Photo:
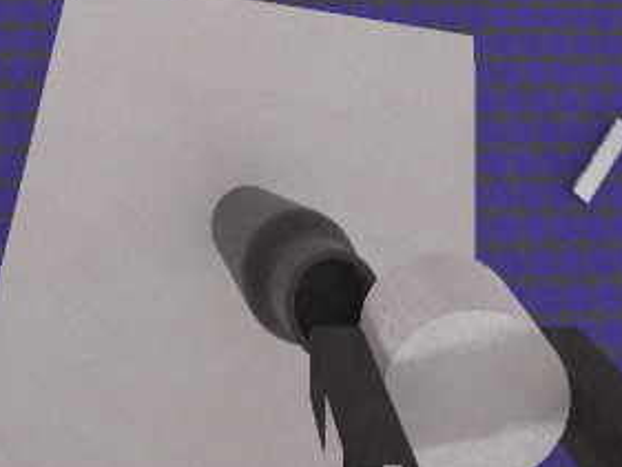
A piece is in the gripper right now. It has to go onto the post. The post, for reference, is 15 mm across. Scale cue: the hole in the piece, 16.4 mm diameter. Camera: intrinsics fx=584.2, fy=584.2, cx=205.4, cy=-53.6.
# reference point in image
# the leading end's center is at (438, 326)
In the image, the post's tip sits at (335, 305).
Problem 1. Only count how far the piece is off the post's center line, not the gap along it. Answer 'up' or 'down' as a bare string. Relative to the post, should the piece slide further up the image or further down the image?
up
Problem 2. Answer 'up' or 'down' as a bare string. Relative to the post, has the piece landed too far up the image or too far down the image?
down
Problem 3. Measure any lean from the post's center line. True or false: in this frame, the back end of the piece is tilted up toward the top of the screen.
False
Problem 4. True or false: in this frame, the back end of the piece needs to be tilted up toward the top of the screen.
True
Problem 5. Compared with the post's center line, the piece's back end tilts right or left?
Left
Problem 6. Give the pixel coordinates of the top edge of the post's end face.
(331, 248)
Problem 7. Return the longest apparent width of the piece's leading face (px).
159 px
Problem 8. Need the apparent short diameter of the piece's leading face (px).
150 px
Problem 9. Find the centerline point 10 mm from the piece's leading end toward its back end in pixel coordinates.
(470, 387)
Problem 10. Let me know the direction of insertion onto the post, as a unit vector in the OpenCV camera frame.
[-0.07, 0.33, 0.94]
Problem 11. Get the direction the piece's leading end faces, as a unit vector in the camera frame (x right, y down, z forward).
[0.03, -0.06, 1.00]
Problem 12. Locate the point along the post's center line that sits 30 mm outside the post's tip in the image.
(420, 382)
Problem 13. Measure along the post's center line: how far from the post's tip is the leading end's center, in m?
0.009 m
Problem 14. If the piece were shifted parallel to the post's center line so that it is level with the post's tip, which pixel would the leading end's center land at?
(412, 309)
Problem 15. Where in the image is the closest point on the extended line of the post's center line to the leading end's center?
(353, 321)
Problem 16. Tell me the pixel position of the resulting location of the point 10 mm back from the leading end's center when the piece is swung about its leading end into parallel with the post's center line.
(476, 350)
